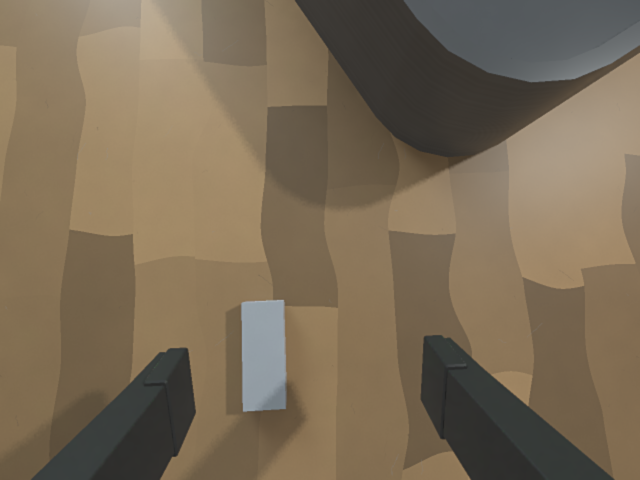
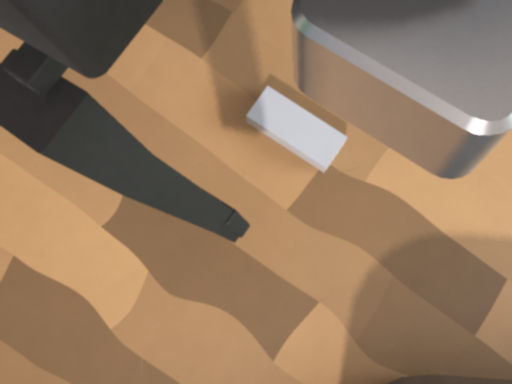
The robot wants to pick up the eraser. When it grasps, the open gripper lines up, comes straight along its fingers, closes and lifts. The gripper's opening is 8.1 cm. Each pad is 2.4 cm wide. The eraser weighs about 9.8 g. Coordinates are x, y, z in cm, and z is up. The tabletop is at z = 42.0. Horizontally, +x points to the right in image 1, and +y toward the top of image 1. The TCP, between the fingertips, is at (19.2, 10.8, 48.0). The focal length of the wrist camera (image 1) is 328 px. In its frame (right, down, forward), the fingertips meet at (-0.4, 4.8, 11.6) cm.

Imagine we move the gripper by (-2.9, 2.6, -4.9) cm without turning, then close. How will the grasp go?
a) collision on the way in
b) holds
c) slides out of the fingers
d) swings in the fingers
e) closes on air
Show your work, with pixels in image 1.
Open fingertips: (169, 298) and (330, 292)
Their height above the table: 1.2 cm
Way in: clear.
The fingers overlap it by 0.4 cm from their tips.
Width at the pads: 2.1 cm
Once gripped, the pads press on it head-on.
Weight: about 9.8 g
Center of mass: (264, 352)
The pads can hold that.
Answer: b
